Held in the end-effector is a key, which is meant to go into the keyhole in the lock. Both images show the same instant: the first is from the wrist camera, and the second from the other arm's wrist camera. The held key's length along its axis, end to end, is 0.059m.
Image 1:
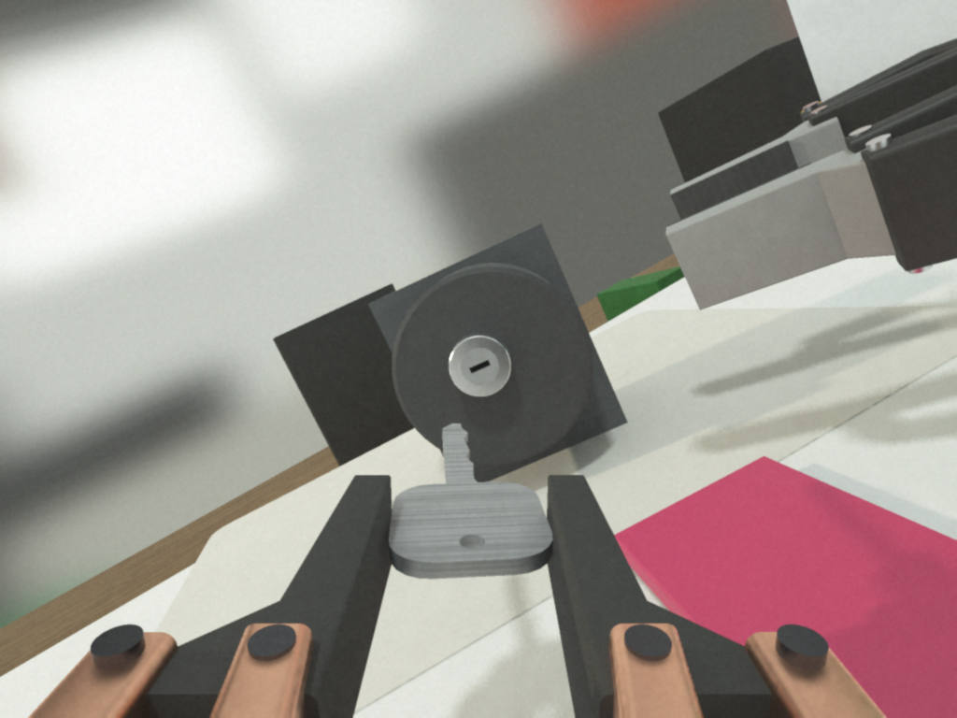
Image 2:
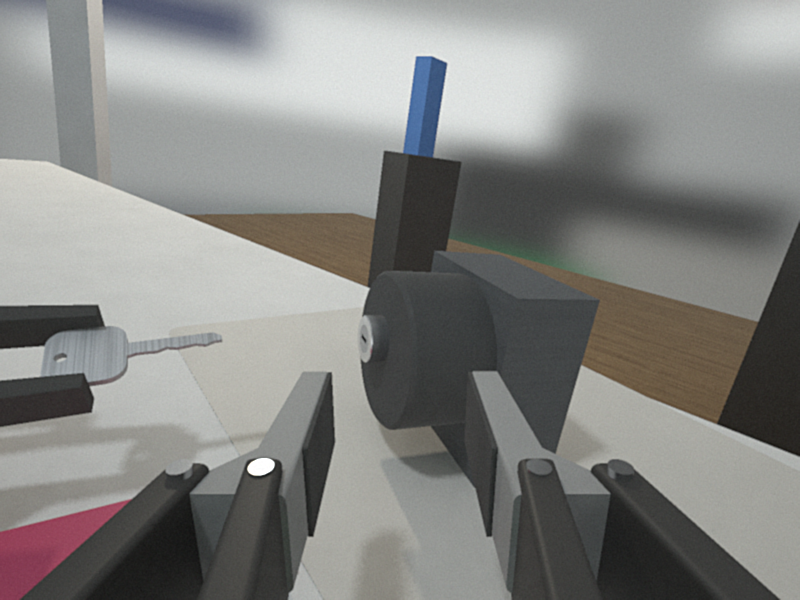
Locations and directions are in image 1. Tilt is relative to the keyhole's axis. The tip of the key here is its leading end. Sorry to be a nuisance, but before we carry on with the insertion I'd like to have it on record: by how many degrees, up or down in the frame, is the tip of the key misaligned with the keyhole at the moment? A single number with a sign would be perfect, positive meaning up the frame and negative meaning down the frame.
+3°
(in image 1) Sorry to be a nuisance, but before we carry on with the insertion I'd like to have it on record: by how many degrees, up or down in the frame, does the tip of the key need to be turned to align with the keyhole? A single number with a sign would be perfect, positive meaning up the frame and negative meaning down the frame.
-3°
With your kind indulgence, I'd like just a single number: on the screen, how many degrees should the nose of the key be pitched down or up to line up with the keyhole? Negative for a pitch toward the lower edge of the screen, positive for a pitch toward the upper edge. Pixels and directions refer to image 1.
-3°
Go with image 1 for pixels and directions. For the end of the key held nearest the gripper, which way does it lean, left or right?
right
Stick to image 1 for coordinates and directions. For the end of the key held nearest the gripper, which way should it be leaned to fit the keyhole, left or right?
left
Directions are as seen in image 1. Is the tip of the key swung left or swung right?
It's swung left.
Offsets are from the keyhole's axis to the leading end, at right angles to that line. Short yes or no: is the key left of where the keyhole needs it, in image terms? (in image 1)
Yes
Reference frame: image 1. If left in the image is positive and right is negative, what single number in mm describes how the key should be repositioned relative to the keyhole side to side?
-4 mm
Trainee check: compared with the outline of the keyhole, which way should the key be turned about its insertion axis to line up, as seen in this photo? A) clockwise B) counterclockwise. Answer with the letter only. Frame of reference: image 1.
B
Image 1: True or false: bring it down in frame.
False
